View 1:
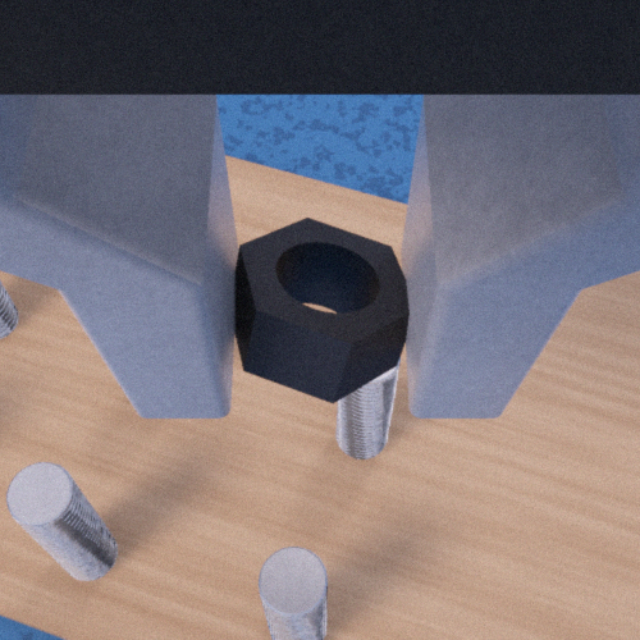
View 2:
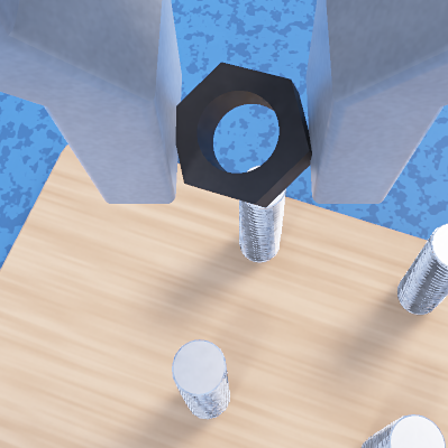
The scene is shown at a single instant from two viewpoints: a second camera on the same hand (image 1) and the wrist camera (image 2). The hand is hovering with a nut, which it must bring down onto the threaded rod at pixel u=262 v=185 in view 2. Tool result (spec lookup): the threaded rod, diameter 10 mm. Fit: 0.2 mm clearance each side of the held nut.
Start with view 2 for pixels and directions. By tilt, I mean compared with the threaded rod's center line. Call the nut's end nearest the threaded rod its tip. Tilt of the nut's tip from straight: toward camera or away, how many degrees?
Away, 19°

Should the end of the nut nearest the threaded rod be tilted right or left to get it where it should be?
left

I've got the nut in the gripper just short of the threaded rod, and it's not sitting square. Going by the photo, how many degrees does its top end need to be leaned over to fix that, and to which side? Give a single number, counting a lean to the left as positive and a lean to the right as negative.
-11°

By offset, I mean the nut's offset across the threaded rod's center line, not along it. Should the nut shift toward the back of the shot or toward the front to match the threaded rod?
Toward the back

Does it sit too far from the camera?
No.

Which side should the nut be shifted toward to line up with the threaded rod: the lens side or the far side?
the far side

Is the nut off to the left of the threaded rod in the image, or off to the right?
It's off to the left.

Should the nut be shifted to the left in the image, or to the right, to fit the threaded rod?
It should be shifted to the right.
